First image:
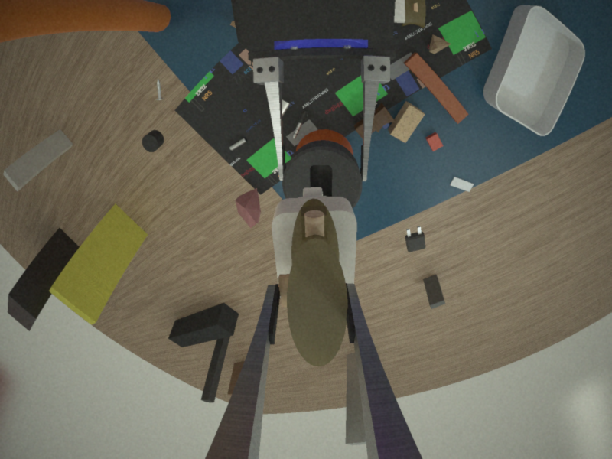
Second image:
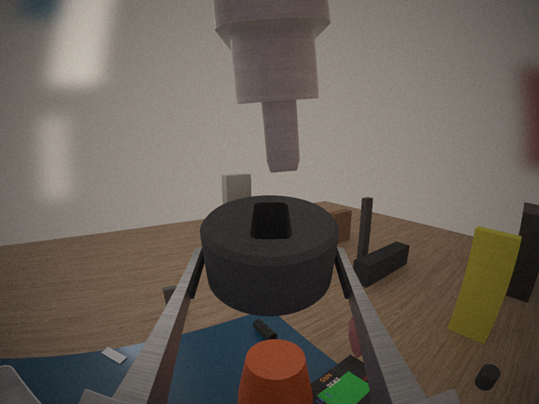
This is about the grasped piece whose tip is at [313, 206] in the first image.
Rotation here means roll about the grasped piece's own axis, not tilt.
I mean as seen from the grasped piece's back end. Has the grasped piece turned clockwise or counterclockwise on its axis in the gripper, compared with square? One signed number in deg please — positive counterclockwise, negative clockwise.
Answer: 1
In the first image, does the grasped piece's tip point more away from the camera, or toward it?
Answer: Away
